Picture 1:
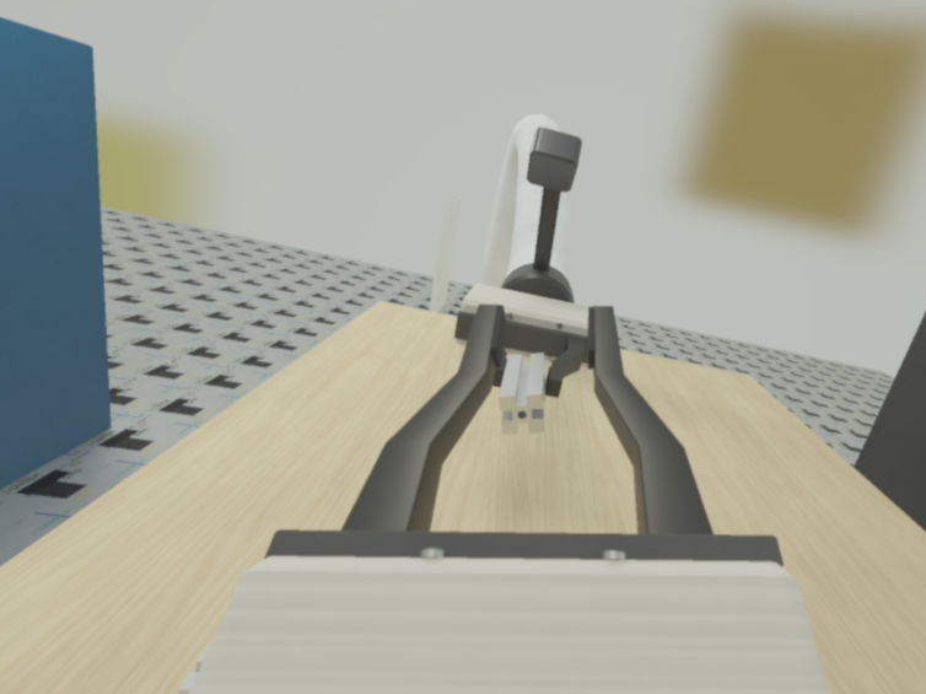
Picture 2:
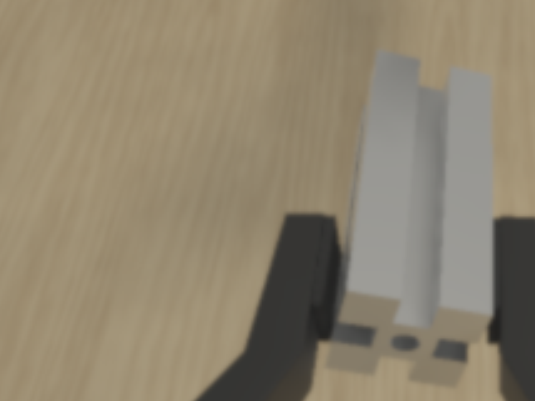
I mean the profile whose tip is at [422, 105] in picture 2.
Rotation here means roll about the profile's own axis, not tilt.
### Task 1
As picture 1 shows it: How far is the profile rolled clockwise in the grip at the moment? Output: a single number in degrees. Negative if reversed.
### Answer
-15
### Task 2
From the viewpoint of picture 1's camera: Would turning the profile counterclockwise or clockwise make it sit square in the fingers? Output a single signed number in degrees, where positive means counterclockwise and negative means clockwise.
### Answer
-15
